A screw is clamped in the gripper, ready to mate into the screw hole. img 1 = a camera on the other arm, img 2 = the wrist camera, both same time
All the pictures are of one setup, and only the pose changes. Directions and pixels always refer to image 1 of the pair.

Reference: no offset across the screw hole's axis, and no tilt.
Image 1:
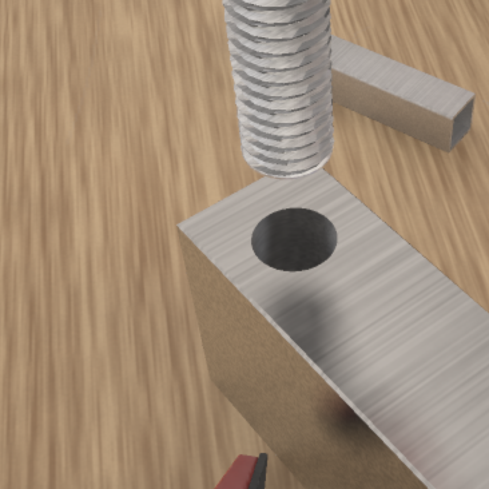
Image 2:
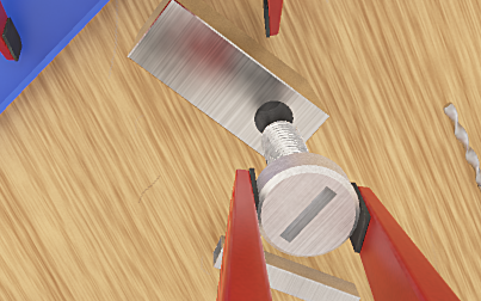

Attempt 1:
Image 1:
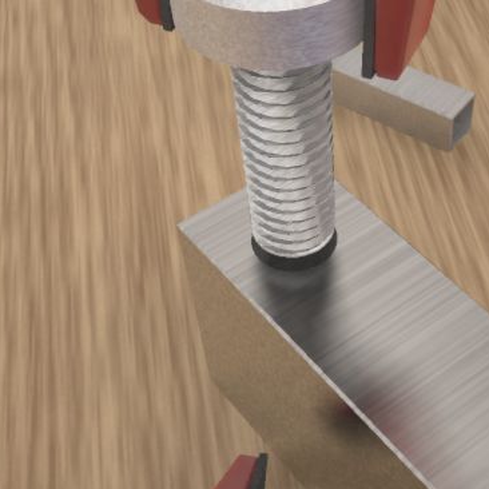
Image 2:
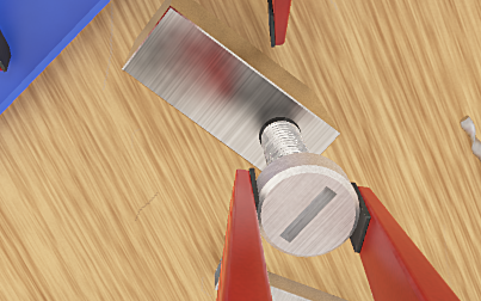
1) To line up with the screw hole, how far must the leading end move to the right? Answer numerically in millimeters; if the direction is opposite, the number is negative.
0.0

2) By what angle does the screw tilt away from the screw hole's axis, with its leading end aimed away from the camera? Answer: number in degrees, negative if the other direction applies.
0

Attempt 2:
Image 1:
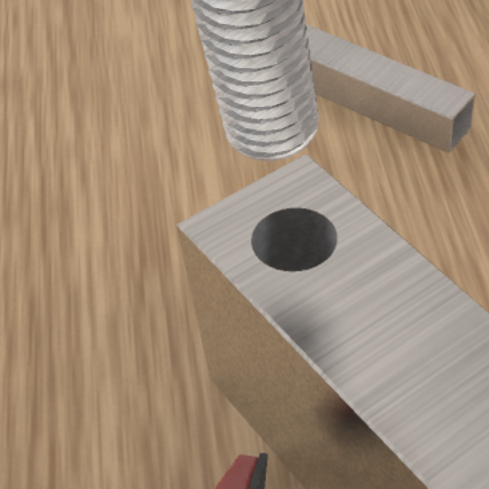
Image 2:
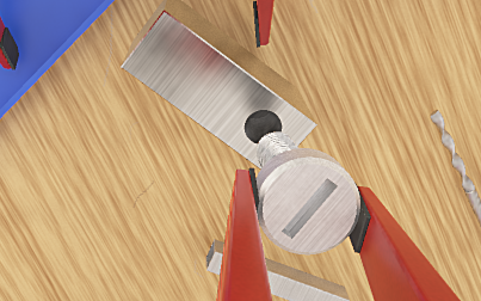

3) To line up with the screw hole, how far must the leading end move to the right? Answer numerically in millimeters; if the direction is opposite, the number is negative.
1.7

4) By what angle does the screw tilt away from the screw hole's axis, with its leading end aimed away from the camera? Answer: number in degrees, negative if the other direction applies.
6

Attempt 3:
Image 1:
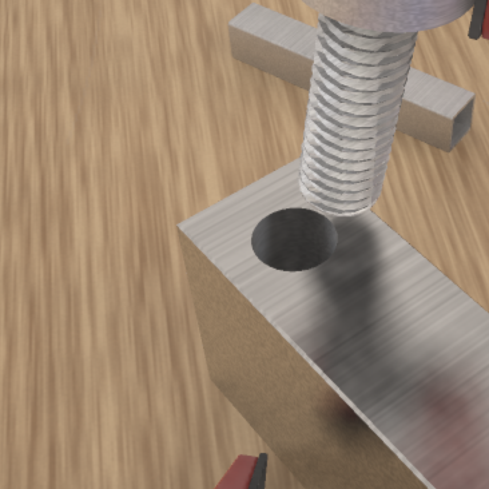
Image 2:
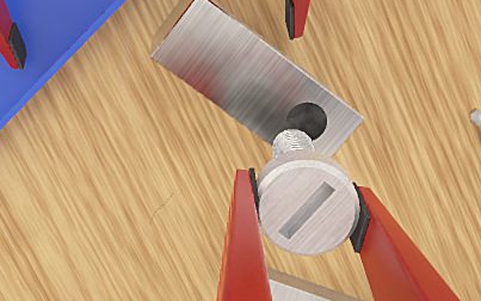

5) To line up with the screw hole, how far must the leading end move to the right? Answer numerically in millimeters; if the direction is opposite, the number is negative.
-6.6

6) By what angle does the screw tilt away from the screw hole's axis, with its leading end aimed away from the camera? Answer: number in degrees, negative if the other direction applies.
3
